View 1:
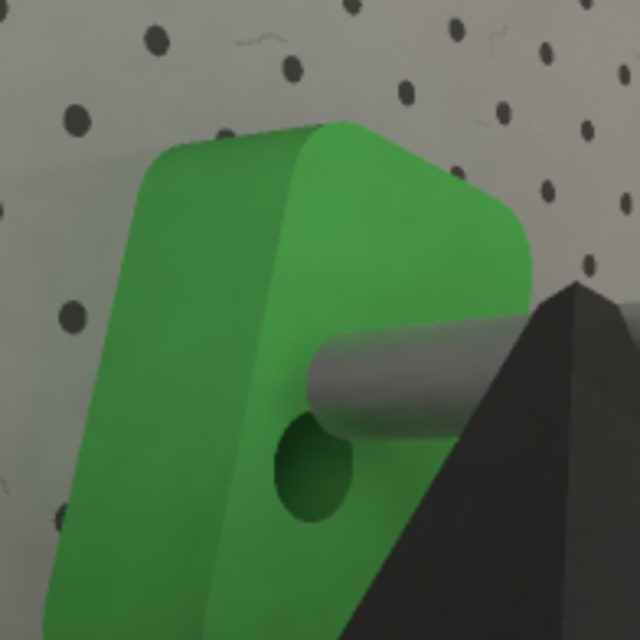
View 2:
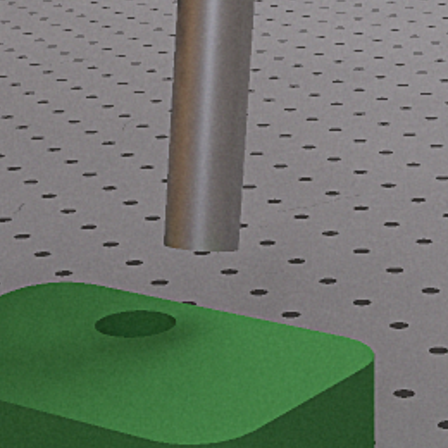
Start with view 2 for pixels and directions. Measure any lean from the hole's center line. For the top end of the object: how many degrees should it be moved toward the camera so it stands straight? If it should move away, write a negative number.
+10°
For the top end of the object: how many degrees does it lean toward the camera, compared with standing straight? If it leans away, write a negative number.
-10°
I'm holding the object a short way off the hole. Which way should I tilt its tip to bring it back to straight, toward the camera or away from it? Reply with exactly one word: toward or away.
away
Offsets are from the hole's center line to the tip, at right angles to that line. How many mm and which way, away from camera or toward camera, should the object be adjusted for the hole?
2 mm toward the camera.
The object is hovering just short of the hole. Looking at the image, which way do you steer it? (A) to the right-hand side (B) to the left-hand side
B
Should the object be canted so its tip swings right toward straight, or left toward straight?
Right
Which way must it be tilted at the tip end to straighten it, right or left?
right
